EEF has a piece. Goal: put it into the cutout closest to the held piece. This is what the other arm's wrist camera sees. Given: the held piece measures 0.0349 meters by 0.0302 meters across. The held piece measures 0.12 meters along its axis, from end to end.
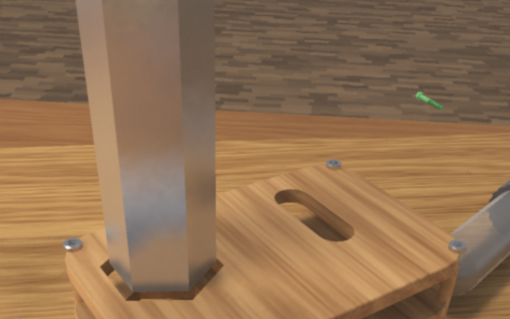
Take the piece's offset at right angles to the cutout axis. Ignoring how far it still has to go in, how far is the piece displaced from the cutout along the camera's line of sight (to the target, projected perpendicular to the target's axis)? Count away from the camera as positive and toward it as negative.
+1.7 mm
